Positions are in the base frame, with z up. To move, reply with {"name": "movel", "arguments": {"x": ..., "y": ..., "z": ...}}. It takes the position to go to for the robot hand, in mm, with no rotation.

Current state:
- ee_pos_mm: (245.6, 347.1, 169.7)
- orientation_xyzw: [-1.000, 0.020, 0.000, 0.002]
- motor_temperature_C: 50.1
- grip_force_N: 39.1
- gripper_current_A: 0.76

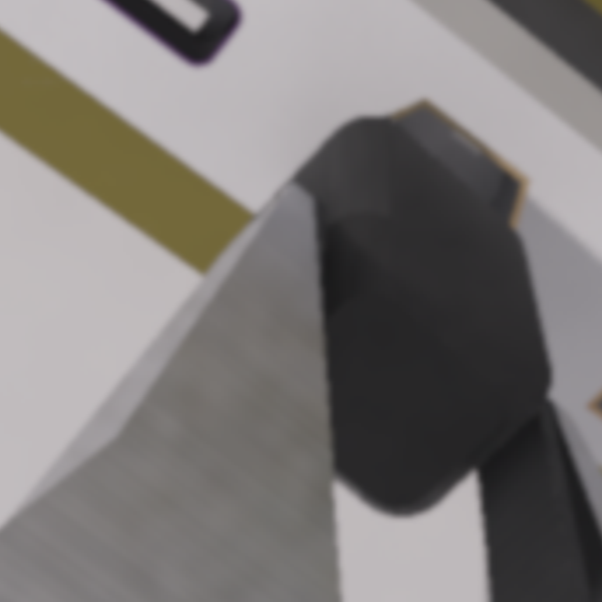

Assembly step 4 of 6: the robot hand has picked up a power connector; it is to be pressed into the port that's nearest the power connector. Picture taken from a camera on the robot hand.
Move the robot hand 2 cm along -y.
{"name": "movel", "arguments": {"x": 245.6, "y": 327.1, "z": 169.7}}
